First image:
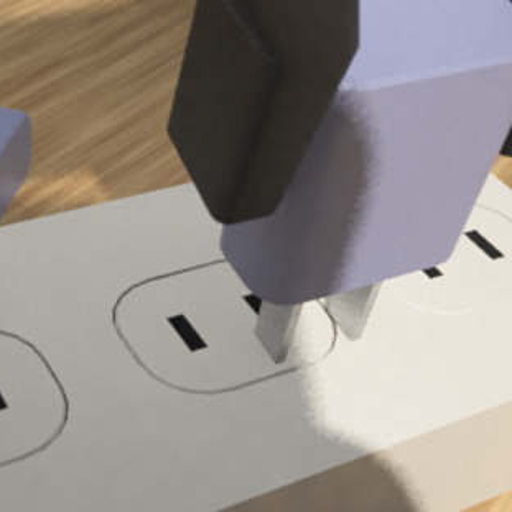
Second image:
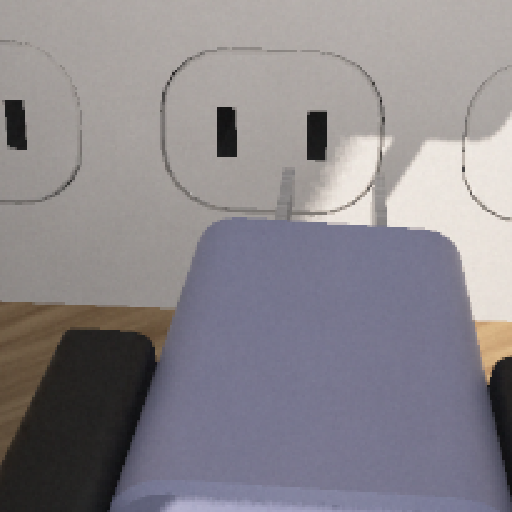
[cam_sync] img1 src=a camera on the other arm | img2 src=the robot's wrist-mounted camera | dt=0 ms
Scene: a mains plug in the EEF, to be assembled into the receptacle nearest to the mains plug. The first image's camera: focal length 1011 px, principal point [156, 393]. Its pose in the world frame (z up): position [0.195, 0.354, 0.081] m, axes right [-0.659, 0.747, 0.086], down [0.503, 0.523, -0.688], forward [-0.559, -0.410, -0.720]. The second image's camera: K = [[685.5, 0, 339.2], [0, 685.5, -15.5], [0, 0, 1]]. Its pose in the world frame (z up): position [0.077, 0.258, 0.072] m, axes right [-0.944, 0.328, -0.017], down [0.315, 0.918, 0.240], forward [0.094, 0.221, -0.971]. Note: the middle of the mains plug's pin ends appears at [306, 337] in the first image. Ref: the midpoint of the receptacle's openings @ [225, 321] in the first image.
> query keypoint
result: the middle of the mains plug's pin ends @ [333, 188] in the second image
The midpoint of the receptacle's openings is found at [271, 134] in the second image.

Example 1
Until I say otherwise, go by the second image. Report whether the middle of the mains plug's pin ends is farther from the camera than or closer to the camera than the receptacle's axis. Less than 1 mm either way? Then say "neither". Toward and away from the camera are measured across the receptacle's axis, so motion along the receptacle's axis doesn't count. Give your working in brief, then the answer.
The second image: tip at [333, 188], receptacle at [271, 134]
The first image: tip at [306, 337], receptacle at [225, 321]
Let g be the gap along the axis, d the offset away from the second image's camera, and s the offset to the right in the second image
s ≈ 9.6 mm
In the second image it looks 5.3 mm out along the axis: 0.45 g + 0.89 d - 0.1 s = 5.3
In the first image it looks -0.3 mm out along the axis: 0.75 g - 0.57 d + 0.34 s = -0.3
Solving: g = 0.4 mm, d = 6.8 mm
=> farther
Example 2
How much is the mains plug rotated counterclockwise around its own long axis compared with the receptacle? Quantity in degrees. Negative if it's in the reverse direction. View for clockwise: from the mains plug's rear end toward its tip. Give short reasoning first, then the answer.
Across its tip, its midline runs from [283, 185] to [382, 191]
Matched to the receptacle, that would run from [283, 186] to [382, 190]
So it's rolled about 1° clockwise
=> -1
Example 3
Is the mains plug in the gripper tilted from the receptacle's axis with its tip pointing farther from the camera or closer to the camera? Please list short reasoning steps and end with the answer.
If it were straight, the mains plug would be seen about 30° from end-on
It's seen about 35° from end-on
Its rear end leans 35 - 30 = 5° farther from the camera, so its tip points closer to the camera
=> closer
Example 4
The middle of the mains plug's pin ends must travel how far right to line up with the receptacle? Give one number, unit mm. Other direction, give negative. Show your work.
Tip at [333, 188], receptacle at [271, 134]
Gap along the axis ≈ 0.4 mm
Pushed straight in, it lands at [333, 187]
Its miss has a component of 67.9 px right
Scale that way ≈ 7.05 px/mm
Offset = 67.9 / 7.05 = 9.6 mm
=> -9.6
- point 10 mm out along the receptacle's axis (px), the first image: [235, 267]
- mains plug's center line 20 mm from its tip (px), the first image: [342, 231]
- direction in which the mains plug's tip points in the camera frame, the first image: [-0.11, 0.63, 0.76]
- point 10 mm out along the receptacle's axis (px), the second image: [263, 170]
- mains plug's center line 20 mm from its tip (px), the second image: [326, 291]
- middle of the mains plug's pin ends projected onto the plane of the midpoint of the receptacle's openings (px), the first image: [306, 339]
